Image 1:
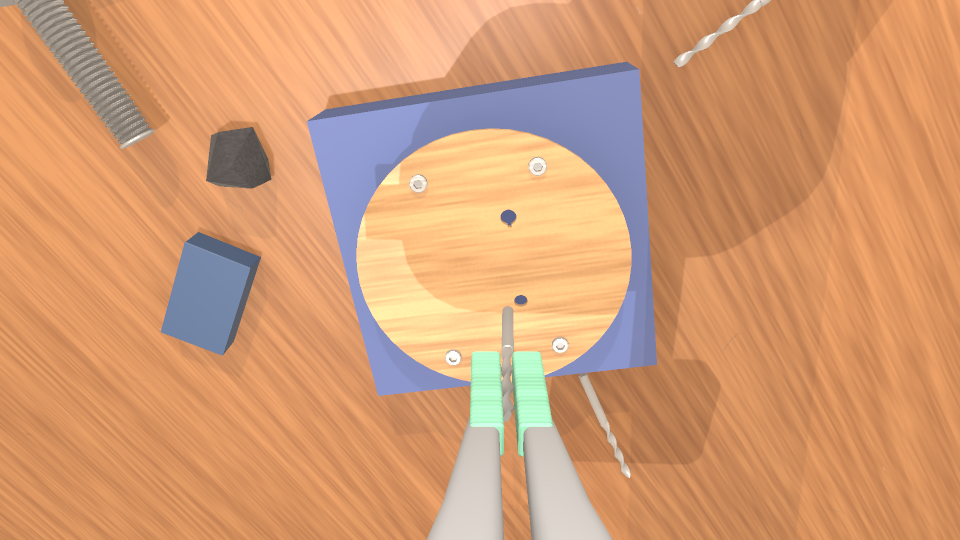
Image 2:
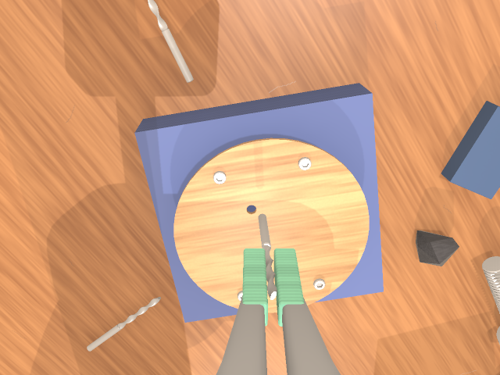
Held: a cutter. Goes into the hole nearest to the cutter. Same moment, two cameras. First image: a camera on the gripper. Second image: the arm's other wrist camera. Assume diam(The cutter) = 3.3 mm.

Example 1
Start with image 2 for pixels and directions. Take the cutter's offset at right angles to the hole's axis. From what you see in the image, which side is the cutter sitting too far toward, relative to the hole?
The right

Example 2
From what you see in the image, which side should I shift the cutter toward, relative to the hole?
The left

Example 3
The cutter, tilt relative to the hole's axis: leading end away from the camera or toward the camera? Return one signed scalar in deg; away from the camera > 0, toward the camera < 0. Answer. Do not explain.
0

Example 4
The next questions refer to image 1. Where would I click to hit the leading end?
(507, 310)

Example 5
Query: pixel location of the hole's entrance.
(520, 301)

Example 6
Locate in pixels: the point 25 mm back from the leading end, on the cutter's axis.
(507, 354)

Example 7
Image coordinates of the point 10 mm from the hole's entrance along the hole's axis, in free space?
(521, 316)

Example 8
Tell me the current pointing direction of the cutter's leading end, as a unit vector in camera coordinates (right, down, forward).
[0.04, -0.40, 0.92]

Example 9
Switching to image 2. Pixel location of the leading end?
(262, 217)

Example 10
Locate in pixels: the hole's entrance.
(251, 209)

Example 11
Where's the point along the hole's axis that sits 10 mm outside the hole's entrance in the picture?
(252, 220)

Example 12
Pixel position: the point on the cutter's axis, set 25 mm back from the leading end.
(266, 249)

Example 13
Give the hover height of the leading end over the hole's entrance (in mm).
6.6

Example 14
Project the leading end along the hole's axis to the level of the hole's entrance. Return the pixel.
(261, 209)

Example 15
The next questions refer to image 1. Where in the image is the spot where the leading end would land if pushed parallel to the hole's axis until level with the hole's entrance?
(507, 300)

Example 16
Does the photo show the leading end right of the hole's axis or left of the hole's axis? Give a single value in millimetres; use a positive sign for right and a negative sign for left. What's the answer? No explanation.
-3.9

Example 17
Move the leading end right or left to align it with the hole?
Right
